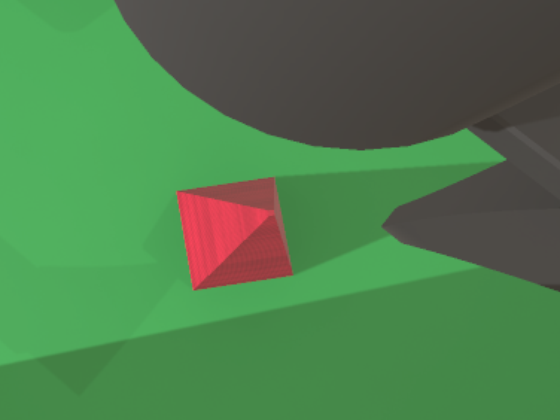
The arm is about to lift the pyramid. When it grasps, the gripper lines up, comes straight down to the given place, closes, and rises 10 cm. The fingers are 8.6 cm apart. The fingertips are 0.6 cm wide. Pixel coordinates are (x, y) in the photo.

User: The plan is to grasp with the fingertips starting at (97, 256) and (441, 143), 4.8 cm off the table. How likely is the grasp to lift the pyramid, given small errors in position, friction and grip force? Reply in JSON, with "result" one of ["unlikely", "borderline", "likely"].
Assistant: {"result": "unlikely"}
